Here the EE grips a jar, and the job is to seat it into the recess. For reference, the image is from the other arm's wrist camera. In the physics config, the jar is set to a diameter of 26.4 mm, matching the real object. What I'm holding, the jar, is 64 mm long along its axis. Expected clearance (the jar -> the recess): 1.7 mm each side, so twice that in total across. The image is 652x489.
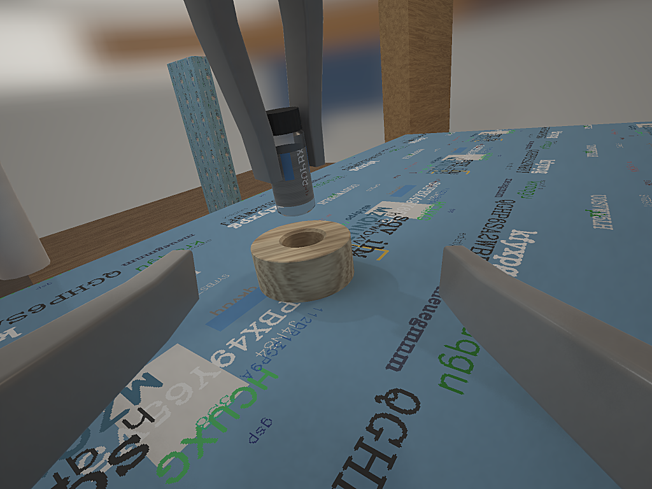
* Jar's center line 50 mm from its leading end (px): [282, 134]
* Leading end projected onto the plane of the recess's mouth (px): [301, 236]
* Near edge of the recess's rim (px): [304, 245]
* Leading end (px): [296, 209]
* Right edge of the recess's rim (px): [323, 233]
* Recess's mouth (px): [302, 237]
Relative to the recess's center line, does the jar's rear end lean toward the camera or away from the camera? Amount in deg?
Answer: Toward, 4.8 deg
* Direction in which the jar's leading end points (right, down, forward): [0.14, 0.87, 0.48]
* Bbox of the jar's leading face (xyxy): [280, 203, 312, 216]
